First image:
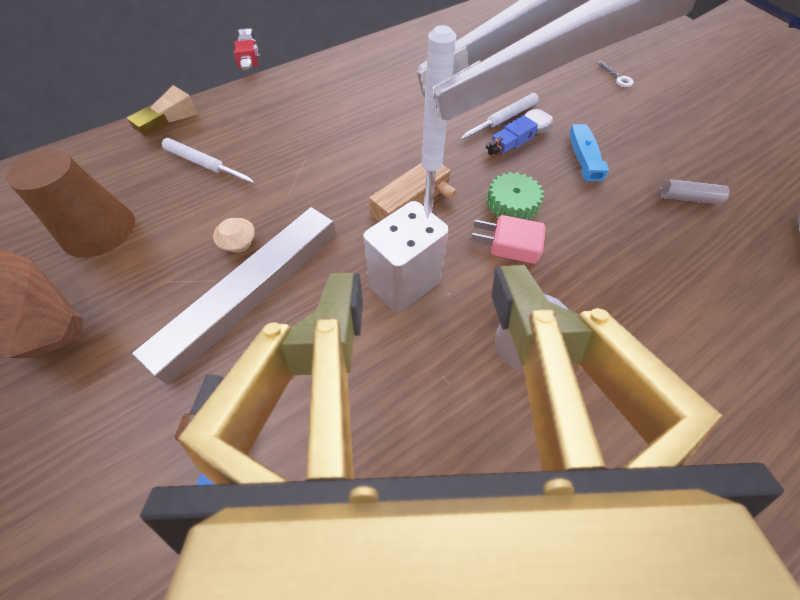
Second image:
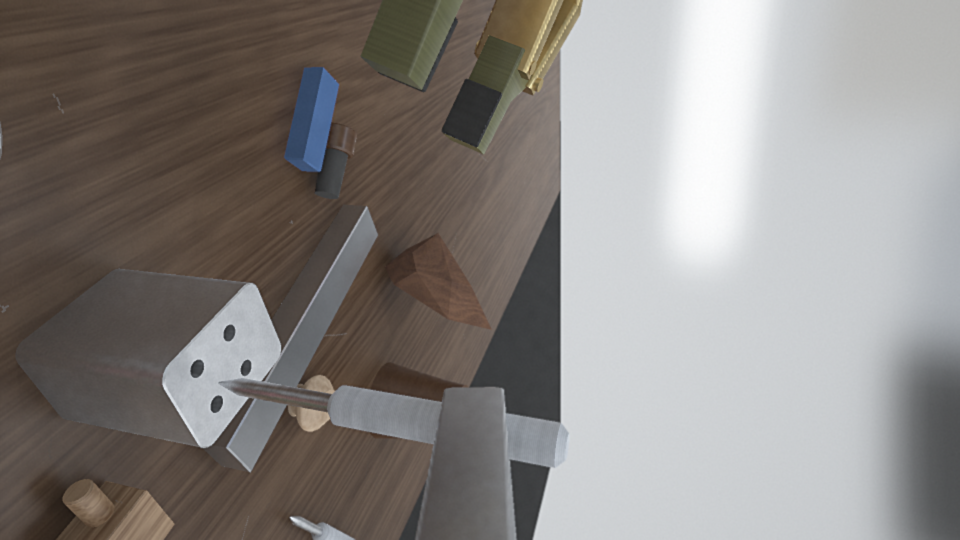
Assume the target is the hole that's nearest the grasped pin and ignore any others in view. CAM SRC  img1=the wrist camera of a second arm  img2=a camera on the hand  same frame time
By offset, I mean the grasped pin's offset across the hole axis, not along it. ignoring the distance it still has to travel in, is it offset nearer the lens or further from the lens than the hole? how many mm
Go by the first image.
further from the lens, 2.9 mm

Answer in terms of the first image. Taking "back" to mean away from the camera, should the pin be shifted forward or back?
forward

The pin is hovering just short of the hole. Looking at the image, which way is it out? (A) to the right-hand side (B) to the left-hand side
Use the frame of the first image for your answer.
B

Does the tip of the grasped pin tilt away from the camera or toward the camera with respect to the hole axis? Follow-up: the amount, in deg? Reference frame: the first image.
Toward, 1°

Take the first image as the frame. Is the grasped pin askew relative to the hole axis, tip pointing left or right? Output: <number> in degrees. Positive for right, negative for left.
0
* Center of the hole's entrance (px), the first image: (429, 230)
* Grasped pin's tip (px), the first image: (427, 218)
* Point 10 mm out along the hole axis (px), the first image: (430, 218)
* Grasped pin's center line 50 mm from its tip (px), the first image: (433, 140)
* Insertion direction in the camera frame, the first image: [-0.01, 0.52, 0.86]
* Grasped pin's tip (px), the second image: (219, 382)
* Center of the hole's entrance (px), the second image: (197, 368)
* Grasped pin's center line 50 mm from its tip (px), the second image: (386, 413)
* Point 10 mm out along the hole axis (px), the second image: (227, 373)
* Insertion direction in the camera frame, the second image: [-0.96, -0.08, 0.28]
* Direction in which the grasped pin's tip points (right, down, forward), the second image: [-0.96, -0.10, 0.27]
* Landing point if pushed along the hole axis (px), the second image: (199, 379)
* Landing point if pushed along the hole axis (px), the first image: (426, 226)

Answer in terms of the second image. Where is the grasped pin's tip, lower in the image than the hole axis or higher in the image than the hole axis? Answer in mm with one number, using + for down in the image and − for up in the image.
2.7

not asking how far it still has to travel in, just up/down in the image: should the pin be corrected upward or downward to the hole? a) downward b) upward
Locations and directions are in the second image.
b

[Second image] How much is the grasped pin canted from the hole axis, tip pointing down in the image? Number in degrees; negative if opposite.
-1

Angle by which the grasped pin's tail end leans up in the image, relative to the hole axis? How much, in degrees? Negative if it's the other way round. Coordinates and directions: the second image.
-1
